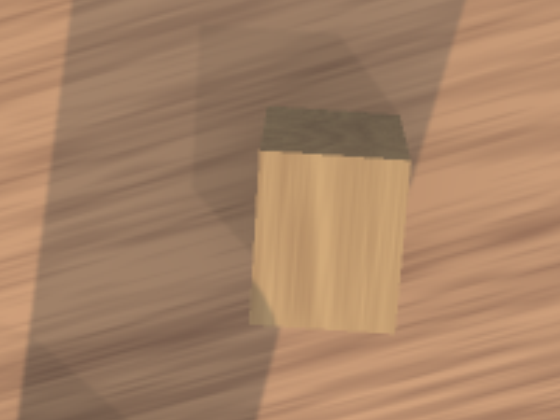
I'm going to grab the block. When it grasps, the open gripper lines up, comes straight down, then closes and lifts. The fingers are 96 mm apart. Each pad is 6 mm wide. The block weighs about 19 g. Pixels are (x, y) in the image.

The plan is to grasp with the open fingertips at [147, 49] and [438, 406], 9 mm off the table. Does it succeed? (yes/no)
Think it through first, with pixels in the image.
Way in: clear.
The fingers overlap it by 25 mm from their tips.
They meet a corner or a slope.
That's too steep for friction to hold.
Answer: no
